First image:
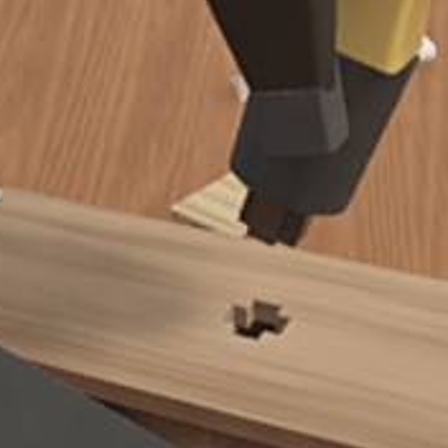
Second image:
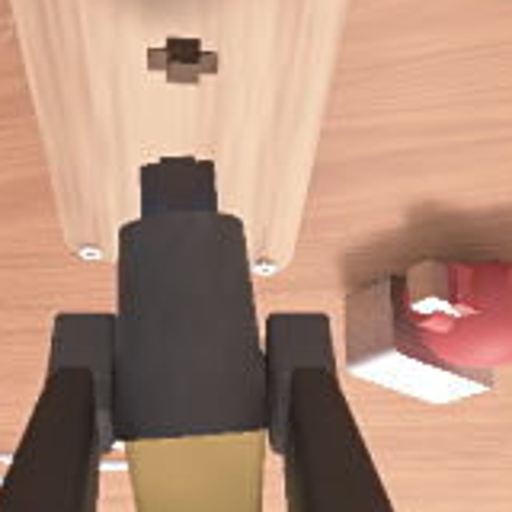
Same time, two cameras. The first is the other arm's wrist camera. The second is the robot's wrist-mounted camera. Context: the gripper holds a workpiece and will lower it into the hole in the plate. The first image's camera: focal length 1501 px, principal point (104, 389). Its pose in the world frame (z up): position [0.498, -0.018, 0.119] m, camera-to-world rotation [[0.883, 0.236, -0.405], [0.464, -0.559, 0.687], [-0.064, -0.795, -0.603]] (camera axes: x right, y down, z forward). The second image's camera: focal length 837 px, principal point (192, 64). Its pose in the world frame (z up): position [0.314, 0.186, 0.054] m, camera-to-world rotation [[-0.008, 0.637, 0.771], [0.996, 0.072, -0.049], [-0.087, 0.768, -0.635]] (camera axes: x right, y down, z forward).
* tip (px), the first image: (270, 229)
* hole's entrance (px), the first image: (255, 319)
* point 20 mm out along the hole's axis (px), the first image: (255, 217)
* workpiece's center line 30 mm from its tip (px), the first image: (333, 64)
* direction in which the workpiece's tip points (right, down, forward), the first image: [-0.26, 0.77, 0.58]
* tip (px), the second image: (176, 166)
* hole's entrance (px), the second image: (182, 61)
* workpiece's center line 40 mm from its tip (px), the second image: (196, 473)
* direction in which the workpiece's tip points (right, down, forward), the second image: [-0.07, -0.92, 0.39]
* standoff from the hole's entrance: 17.8 mm
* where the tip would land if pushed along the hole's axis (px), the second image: (187, 71)
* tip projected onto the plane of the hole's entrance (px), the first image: (270, 319)
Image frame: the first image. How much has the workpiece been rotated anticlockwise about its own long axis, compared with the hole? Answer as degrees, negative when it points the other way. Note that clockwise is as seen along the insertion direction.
0.0
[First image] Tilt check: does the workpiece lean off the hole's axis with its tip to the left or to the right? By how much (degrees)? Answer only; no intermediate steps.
left, 18.5 deg
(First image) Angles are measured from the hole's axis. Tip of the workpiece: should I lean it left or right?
Right.
